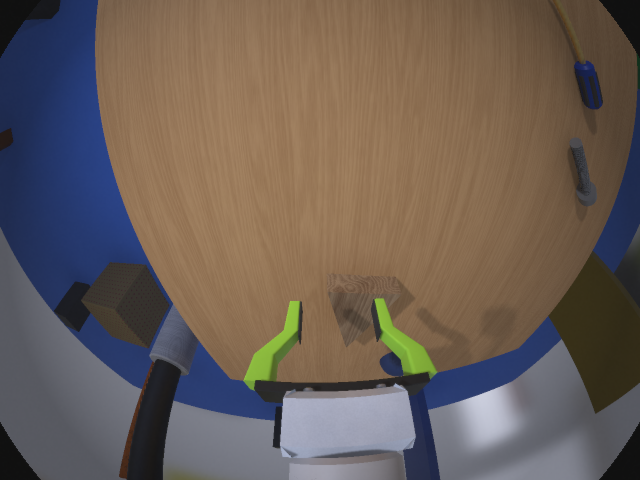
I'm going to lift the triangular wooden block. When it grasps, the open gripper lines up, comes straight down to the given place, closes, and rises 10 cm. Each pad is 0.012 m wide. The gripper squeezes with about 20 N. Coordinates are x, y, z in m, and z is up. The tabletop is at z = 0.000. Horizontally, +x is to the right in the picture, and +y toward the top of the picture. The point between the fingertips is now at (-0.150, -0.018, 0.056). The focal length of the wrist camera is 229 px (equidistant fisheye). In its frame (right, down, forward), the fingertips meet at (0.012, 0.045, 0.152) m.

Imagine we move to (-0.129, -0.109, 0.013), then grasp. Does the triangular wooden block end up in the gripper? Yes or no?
Yes

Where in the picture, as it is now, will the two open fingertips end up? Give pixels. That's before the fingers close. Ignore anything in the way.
(327, 326) and (370, 324)

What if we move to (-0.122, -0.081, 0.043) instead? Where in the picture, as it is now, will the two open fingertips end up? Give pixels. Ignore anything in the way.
(336, 336) and (386, 333)
